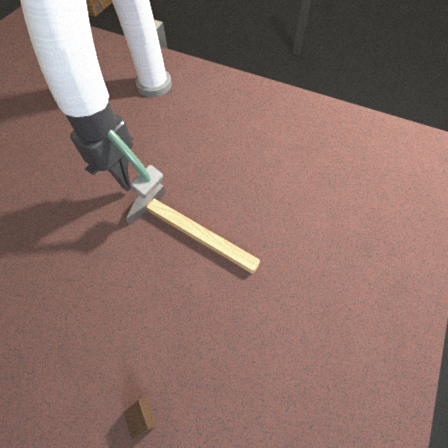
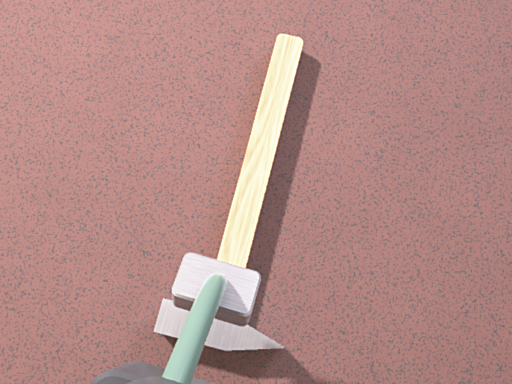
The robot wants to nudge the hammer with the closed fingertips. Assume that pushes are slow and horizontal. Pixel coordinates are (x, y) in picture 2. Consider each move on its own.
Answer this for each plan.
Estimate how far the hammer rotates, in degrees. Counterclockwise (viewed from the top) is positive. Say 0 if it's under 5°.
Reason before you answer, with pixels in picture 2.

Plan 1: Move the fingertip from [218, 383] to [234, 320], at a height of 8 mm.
Center of mass: [216, 304]
Looking along the push, its line passes 16 mm right of the center of mass.
Pushing on the right turns it counterclockwise.
Answer: 12

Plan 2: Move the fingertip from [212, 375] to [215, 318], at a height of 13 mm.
Center of mass: [216, 304]
Looking along the push, its line passes 1 mm left of the center of mass.
That leaves almost no lever to turn it.
Answer: 0
